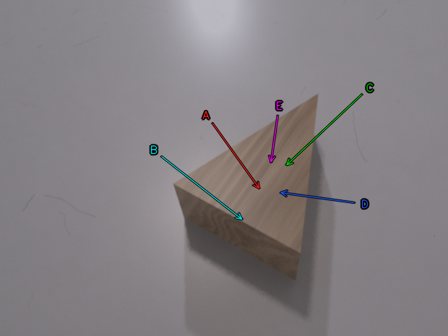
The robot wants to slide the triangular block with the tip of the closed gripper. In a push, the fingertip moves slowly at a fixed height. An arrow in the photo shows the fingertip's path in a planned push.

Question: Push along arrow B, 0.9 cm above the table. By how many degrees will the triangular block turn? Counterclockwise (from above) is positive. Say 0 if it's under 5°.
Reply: 35

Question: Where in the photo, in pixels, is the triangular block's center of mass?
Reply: (266, 187)

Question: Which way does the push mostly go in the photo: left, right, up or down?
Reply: right

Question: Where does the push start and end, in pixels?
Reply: From (161, 156) to (241, 219)
